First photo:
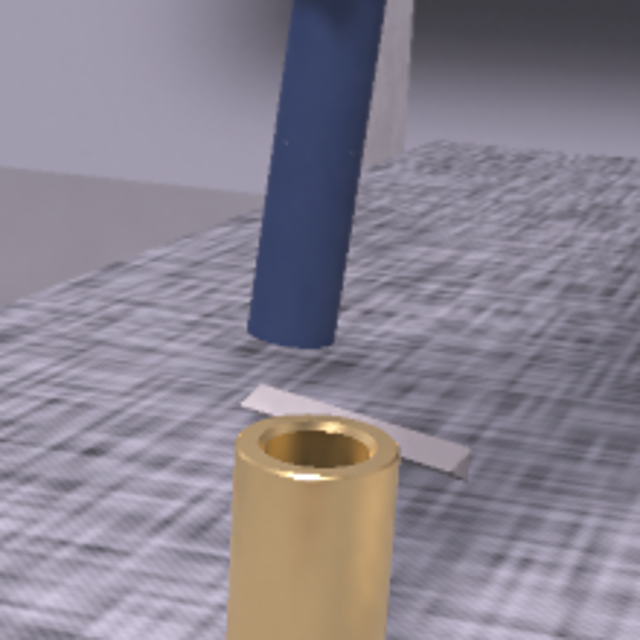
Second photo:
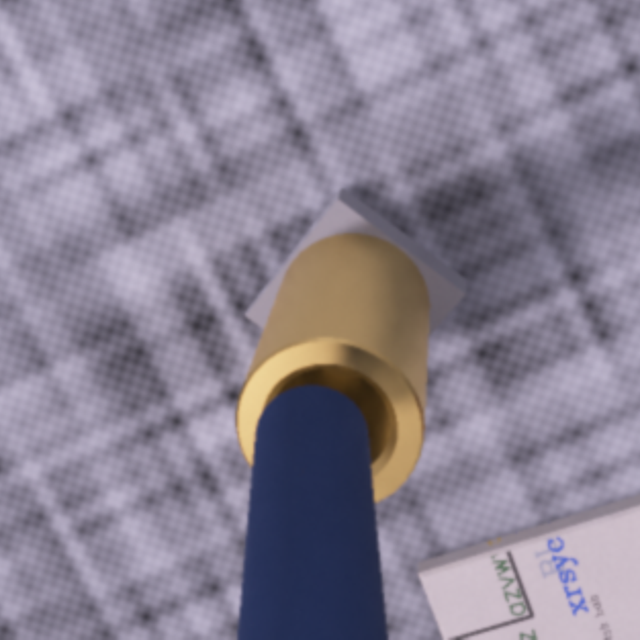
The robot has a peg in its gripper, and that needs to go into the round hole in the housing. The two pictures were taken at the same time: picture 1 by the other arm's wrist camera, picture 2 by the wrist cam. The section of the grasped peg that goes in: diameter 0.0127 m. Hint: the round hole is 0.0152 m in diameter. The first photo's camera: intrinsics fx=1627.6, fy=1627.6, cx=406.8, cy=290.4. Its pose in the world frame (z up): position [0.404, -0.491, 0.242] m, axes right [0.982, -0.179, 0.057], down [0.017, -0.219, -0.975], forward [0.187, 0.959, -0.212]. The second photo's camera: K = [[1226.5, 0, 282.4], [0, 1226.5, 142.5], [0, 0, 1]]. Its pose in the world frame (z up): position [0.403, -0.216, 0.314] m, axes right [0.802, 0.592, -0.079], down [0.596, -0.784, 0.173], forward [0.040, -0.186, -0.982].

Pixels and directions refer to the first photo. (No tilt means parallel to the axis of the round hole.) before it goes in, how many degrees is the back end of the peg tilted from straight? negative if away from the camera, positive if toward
-4°
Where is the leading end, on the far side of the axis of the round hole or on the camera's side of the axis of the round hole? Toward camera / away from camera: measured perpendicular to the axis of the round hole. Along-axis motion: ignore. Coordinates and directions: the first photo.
Far side
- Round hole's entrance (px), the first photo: [317, 443]
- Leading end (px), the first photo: [290, 335]
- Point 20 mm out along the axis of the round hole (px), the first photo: [325, 311]
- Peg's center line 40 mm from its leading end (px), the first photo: [331, 57]
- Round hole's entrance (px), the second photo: [328, 427]
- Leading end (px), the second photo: [311, 437]
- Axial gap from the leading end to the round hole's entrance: 14.7 mm
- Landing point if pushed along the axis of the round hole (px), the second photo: [324, 381]
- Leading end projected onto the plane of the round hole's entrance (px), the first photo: [285, 431]
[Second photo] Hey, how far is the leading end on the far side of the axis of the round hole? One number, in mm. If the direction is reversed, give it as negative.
-6.0
